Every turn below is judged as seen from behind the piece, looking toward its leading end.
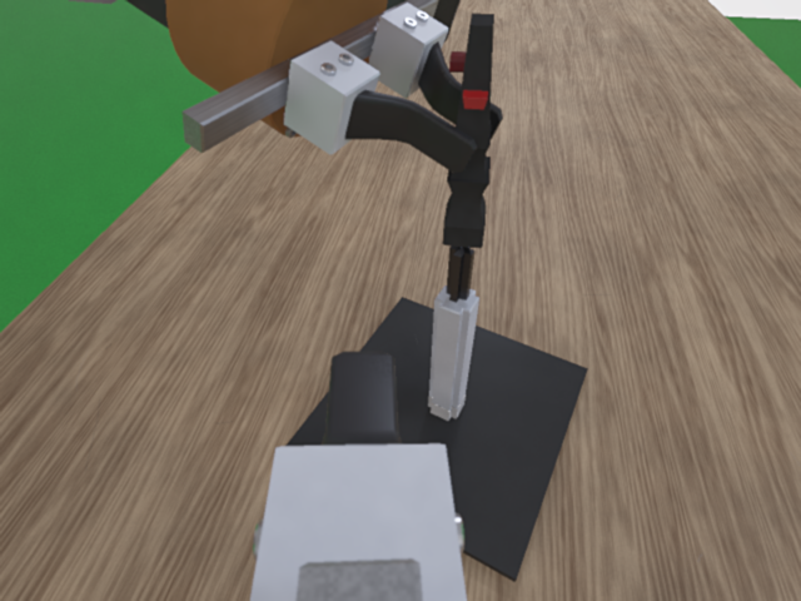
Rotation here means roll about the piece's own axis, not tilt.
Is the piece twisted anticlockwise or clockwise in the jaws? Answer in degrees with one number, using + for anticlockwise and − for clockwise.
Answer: 20
